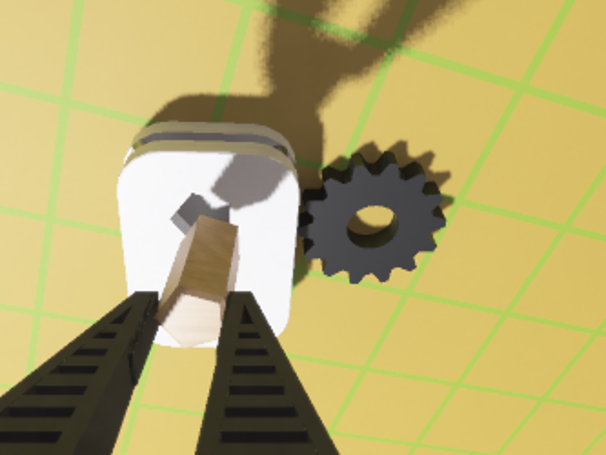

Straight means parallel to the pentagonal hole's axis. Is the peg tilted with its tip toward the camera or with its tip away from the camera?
It's tilted 8.8° with its tip away from the camera.
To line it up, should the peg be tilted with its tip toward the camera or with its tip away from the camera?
Tilt it 8.8° with its tip toward the camera.
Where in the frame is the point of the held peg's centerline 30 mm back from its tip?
(196, 307)
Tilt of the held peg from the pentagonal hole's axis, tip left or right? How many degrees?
right, 5.2 degrees
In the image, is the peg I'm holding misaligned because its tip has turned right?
Yes
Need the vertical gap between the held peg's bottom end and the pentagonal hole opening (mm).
13.3 mm
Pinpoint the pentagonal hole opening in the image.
(203, 219)
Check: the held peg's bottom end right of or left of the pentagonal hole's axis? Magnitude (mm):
right, 3.0 mm
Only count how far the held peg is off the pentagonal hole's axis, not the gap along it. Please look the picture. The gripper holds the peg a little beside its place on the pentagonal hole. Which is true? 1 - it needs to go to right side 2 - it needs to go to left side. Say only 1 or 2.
2
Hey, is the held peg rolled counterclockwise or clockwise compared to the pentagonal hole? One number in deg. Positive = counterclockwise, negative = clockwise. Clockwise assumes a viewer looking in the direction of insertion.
3.8
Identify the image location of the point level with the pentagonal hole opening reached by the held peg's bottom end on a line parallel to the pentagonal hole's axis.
(215, 211)
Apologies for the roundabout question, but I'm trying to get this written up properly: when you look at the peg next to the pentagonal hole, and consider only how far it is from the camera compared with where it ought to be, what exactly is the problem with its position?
It's too close to the camera
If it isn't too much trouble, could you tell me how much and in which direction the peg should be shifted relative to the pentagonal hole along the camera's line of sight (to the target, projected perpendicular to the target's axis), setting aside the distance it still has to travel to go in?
3.1 mm away from the camera
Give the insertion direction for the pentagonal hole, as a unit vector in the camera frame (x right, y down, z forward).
[-0.08, -0.57, 0.82]
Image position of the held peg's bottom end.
(213, 240)
